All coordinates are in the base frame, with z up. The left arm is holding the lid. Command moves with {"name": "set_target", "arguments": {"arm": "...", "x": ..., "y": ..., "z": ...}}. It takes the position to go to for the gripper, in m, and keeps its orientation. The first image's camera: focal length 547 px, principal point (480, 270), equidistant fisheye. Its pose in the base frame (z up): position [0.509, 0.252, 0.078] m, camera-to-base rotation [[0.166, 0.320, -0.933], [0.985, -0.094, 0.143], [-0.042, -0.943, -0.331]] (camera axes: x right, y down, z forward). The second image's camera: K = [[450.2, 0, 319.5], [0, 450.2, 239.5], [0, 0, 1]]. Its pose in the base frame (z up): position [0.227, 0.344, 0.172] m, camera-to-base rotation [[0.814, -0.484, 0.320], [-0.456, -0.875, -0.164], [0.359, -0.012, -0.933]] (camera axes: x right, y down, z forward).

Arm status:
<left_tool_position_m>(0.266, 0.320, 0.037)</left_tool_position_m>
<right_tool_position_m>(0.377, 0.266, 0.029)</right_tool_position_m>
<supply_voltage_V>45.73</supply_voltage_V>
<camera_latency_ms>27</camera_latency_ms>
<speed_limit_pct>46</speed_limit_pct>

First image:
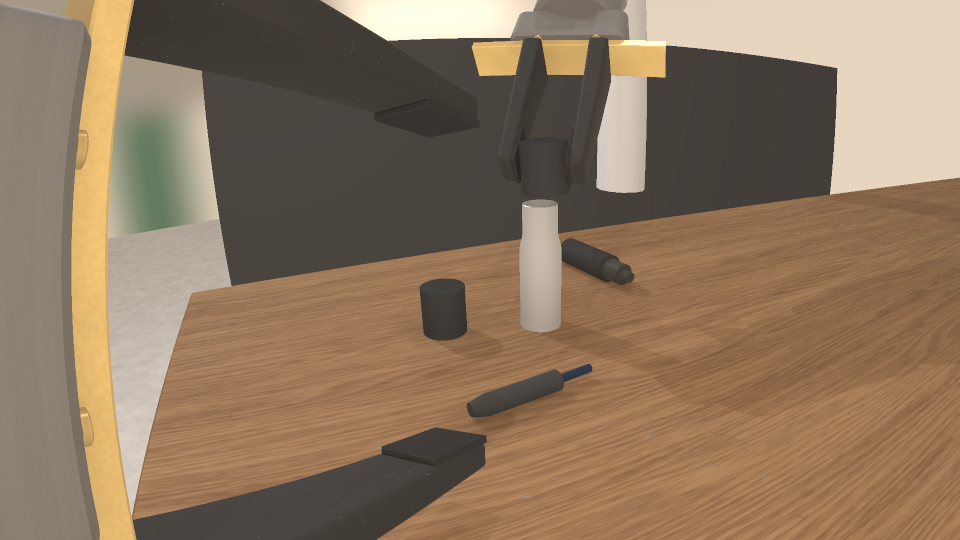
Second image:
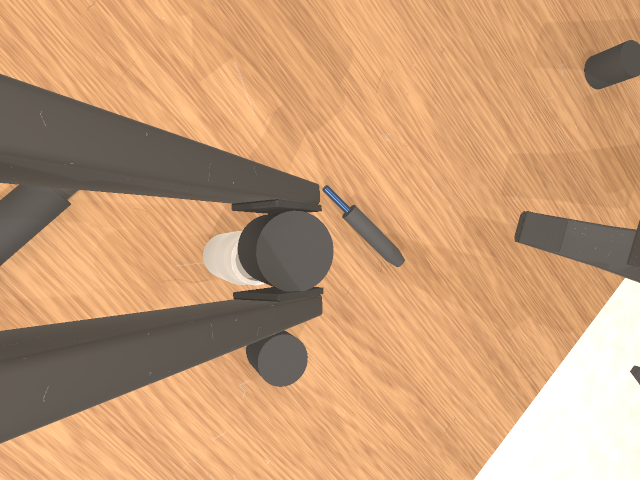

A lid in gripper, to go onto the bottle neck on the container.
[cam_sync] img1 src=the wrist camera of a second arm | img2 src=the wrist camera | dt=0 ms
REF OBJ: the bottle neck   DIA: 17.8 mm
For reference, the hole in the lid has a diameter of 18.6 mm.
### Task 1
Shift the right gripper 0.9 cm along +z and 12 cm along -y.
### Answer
{"name": "set_target", "arguments": {"arm": "right", "x": 0.377, "y": 0.146, "z": 0.038}}
